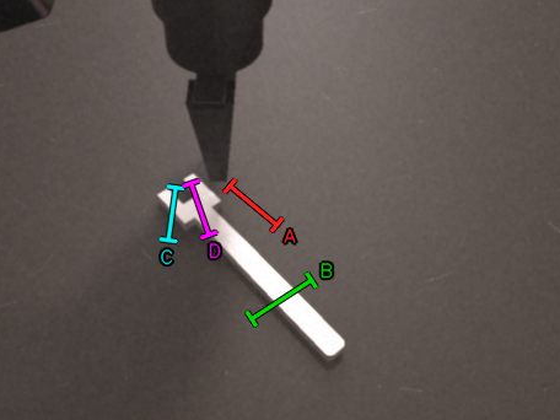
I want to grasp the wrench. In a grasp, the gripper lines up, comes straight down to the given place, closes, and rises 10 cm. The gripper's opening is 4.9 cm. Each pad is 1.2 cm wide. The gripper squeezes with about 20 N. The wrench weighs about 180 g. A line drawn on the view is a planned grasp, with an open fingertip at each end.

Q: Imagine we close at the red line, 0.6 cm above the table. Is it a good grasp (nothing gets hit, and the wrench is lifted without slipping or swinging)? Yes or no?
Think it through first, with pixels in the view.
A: Open fingertips: [229, 186] and [276, 224]
Way in: clear.
Between the pads: nothing. They close 0.9 cm to the side of it.
Answer: No
